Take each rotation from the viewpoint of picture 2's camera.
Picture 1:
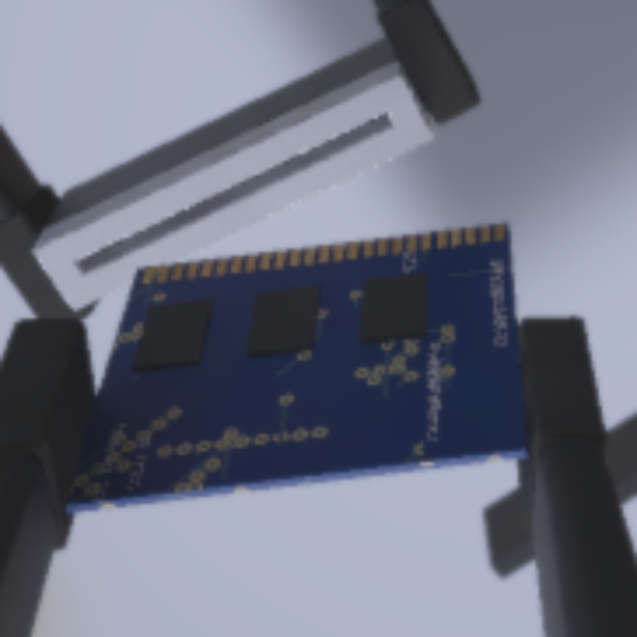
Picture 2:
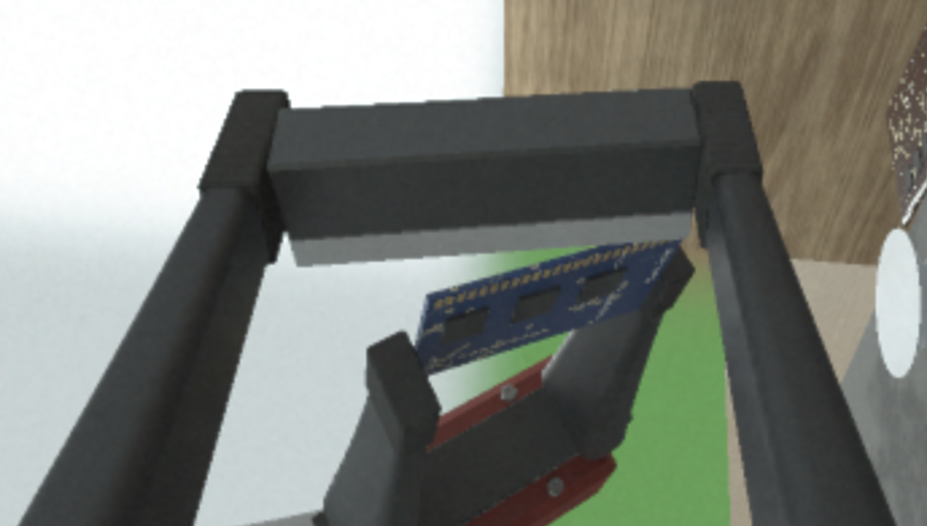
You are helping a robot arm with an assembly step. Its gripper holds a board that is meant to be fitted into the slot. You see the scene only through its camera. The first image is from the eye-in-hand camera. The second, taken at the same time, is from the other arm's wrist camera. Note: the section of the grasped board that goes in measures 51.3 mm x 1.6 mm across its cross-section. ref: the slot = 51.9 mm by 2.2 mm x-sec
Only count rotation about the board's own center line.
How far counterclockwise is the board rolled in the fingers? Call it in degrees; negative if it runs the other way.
-10

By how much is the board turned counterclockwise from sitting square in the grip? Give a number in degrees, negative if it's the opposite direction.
-10
